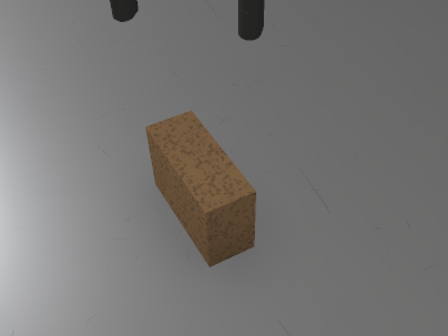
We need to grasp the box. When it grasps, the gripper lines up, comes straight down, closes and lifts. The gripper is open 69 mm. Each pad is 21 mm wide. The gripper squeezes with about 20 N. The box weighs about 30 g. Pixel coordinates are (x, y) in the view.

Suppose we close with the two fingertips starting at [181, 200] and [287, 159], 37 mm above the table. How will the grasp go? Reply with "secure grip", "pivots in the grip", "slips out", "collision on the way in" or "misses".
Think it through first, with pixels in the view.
Way in: clear.
The fingers overlap it by 13 mm from their tips.
They meet a corner or a slope.
That's too steep for friction to hold.
Answer: slips out
